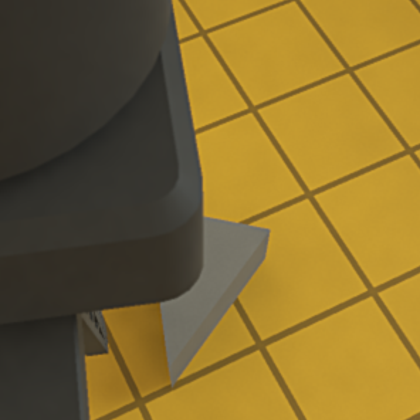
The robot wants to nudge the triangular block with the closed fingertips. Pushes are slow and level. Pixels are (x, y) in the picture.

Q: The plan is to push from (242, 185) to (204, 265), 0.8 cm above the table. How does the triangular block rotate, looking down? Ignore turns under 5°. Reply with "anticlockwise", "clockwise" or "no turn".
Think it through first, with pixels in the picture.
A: In the picture, it goes mostly down.
The center of mass is at (196, 278).
The push's line passes through the center of mass.
Pushing down, through the center of mass, slides it with almost no turn.
Answer: no turn
